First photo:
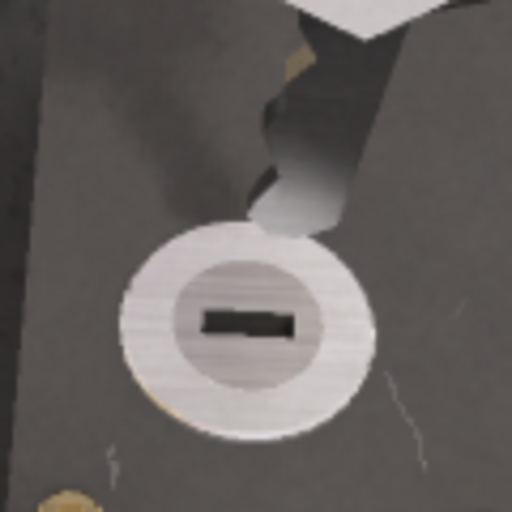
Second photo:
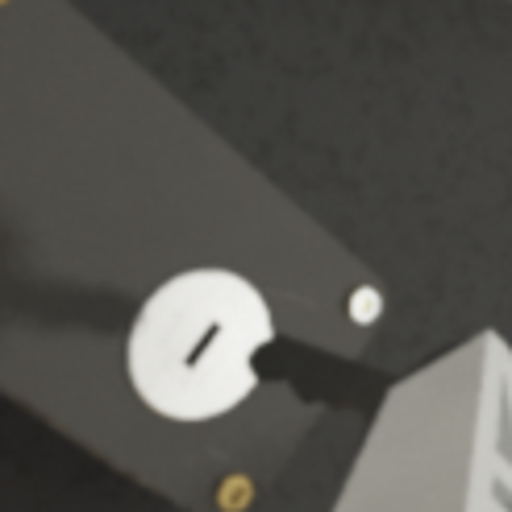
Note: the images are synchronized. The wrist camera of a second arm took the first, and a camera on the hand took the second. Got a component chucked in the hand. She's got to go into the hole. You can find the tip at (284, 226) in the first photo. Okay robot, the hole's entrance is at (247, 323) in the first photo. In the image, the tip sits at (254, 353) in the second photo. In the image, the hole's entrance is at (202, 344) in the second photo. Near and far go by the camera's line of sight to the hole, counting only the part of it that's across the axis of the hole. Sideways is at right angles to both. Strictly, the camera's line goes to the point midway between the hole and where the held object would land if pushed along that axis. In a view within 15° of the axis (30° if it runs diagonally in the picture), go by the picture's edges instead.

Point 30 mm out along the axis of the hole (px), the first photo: (293, 107)
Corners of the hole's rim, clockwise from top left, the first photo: (202, 308), (293, 313), (293, 338), (201, 333)
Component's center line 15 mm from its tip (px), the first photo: (313, 129)
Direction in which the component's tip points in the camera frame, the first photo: [0.01, 0.31, 0.95]
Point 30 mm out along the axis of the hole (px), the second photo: (297, 377)
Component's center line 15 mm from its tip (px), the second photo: (314, 377)
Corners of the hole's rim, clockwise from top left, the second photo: (213, 317), (225, 326), (192, 371), (179, 362)
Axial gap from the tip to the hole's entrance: 15.4 mm
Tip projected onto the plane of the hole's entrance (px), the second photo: (208, 337)
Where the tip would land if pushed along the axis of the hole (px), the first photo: (262, 325)
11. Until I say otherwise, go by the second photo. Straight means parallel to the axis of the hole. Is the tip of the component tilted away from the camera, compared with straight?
No
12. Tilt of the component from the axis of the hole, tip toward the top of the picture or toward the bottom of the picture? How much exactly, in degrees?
2° up
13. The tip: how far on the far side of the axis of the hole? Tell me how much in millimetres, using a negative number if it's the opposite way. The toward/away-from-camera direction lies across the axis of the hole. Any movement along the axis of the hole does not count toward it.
+0.5
